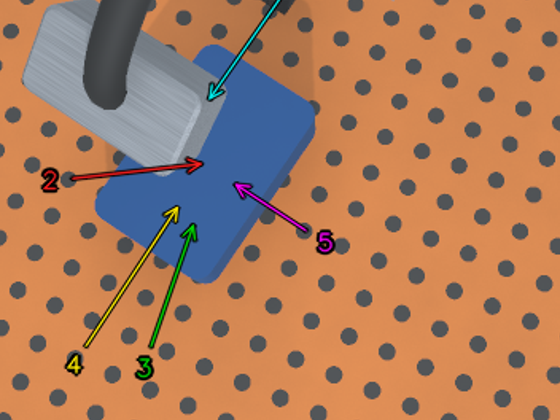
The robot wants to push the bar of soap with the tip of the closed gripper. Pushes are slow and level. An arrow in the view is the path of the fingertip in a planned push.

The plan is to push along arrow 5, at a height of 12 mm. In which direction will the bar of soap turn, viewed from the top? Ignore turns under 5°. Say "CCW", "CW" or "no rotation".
no rotation
